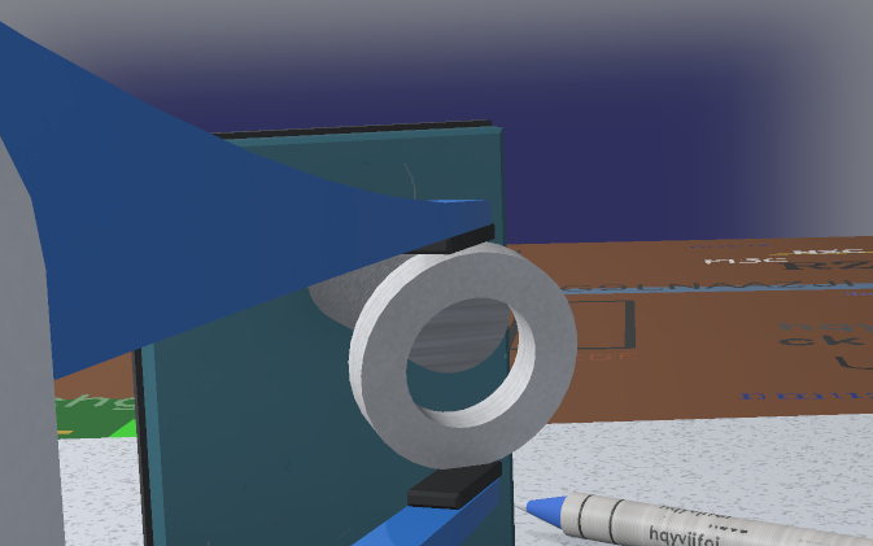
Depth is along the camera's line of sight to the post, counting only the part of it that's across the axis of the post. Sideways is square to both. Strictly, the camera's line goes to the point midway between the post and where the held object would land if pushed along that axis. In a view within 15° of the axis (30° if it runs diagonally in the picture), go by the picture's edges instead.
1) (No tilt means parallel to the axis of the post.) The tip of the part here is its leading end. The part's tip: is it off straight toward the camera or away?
Toward, by 8°.
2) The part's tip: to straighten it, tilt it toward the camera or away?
Away, by 8°.
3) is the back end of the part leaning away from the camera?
yes
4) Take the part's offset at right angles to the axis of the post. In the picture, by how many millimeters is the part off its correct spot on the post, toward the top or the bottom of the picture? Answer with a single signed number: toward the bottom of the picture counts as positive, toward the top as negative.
+4 mm
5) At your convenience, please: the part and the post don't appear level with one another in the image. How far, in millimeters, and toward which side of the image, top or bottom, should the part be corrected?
Toward the top, 4 mm
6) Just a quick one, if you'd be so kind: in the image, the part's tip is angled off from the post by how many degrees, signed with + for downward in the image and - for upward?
-10°
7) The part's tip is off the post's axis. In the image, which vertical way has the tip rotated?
Up
